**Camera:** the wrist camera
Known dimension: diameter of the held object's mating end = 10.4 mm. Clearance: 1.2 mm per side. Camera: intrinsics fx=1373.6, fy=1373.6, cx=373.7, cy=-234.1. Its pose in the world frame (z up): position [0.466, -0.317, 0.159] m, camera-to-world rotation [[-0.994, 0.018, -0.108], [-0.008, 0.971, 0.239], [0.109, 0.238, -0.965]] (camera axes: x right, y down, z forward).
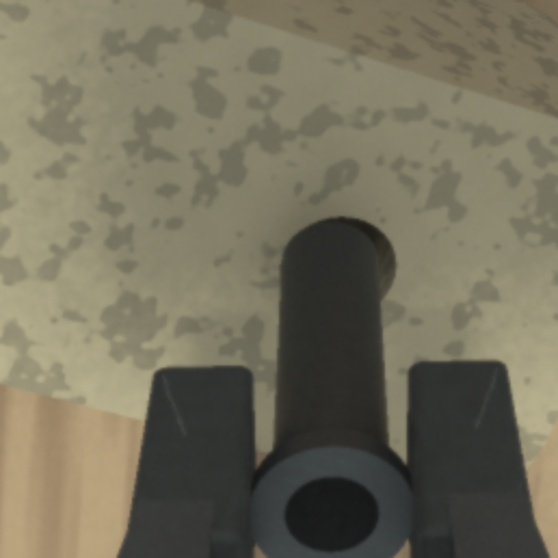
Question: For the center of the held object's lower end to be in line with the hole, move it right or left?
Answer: right

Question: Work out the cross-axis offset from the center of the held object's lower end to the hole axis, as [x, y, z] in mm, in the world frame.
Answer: [-1.2, 2.7, 0.0]

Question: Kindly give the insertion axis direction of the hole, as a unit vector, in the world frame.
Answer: [0.00, 0.00, -1.00]

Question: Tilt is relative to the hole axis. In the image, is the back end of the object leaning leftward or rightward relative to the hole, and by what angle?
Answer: Leftward, 4.5°

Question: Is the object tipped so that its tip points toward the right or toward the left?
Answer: Its tip points toward the right.

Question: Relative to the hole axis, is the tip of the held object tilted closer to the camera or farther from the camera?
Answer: closer

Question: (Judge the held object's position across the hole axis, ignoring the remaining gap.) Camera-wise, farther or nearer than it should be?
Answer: Nearer

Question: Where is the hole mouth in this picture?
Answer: [338, 269]

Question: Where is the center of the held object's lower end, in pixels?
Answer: [329, 263]

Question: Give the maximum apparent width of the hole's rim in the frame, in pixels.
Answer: 118 px

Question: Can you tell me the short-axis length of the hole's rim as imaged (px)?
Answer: 102 px

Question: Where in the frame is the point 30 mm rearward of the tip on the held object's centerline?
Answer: [331, 484]

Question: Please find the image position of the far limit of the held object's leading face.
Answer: [335, 303]

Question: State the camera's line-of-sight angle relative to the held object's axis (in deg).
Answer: 36.7 degrees

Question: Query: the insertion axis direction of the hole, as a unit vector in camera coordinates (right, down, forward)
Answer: [-0.11, -0.24, 0.96]

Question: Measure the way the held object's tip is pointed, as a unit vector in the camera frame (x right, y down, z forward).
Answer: [-0.04, -0.29, 0.96]

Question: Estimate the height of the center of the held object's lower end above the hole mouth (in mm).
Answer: 2.9 mm

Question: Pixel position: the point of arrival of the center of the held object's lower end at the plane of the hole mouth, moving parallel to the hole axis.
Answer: [327, 247]

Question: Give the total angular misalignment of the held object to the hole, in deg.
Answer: 5.2 degrees

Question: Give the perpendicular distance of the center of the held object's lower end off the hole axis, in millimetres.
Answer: 3.0 mm
